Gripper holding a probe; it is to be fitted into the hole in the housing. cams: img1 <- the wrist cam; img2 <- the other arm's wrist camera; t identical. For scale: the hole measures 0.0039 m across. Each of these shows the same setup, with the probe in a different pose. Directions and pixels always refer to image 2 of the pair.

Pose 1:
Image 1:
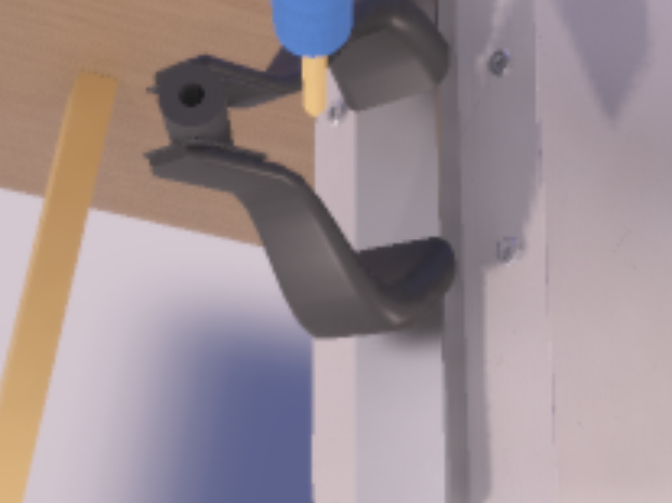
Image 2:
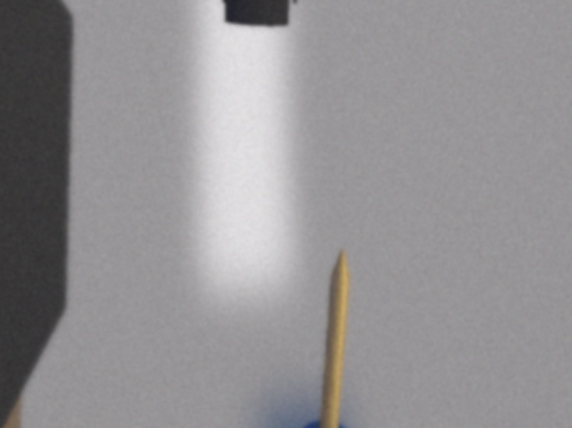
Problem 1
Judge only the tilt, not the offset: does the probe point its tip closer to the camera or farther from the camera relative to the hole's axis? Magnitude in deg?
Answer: Closer, 1.4°
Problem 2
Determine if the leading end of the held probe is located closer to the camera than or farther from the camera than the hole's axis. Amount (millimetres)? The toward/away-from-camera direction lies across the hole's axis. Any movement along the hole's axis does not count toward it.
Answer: Closer, 17.1 mm
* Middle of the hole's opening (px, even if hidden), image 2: [256, 23]

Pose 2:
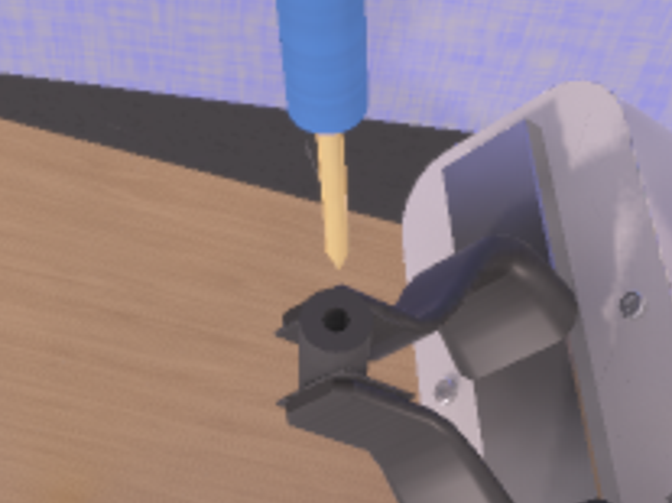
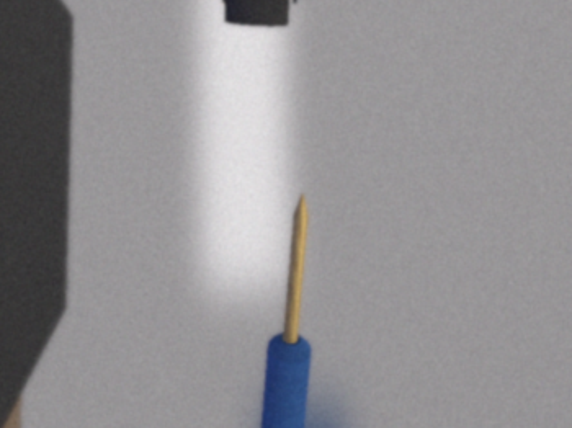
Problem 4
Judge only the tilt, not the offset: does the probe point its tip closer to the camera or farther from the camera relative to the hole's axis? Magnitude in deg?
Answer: Closer, 4.0°
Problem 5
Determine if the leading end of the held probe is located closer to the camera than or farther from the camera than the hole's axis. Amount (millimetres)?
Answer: Farther, 1.7 mm
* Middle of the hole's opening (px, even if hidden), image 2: [256, 23]

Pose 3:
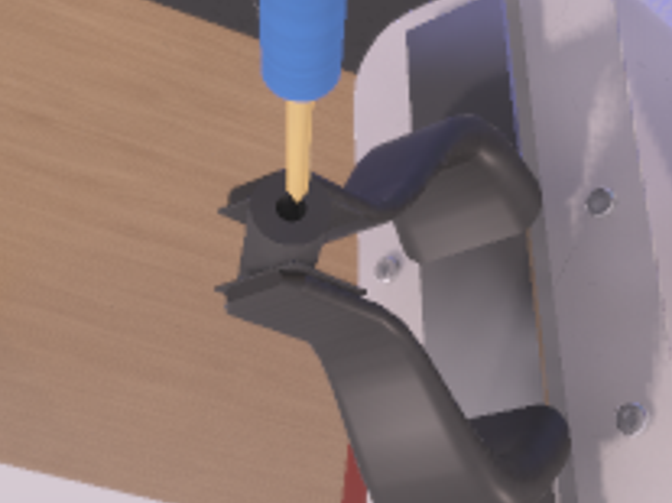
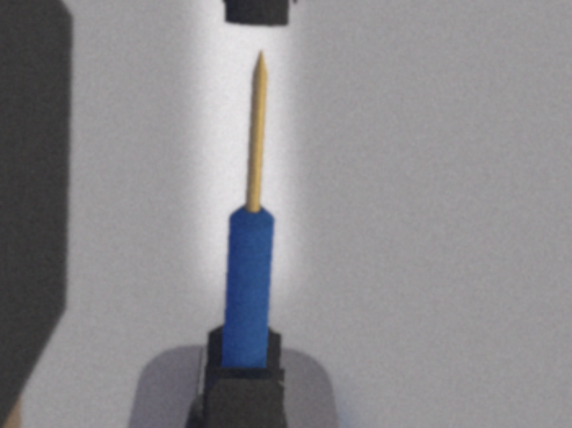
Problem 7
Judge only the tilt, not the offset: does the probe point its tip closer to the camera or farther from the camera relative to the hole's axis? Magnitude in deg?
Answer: Closer, 5.6°
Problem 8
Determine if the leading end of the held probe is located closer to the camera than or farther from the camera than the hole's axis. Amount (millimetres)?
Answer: Closer, 0.3 mm
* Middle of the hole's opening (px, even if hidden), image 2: [256, 23]

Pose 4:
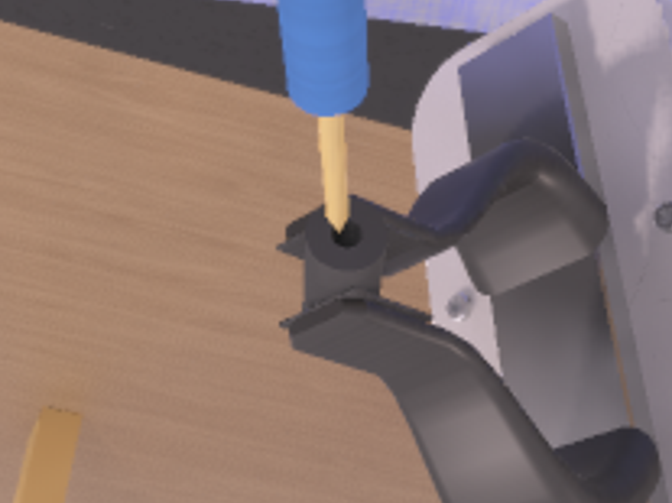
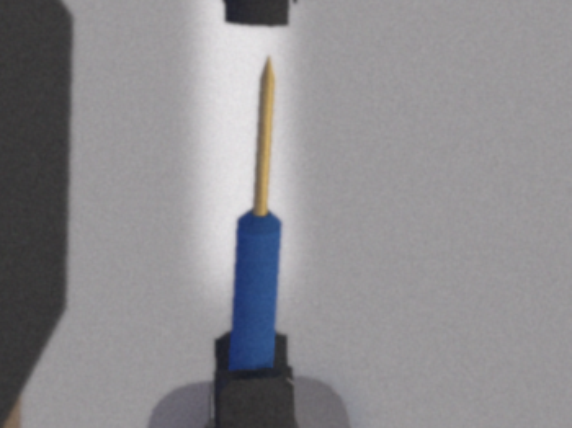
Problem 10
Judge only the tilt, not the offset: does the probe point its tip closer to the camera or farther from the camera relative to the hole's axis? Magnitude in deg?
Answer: Closer, 4.5°
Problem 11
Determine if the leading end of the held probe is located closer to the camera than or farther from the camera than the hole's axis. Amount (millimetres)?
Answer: Farther, 1.4 mm
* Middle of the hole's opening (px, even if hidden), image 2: [256, 23]
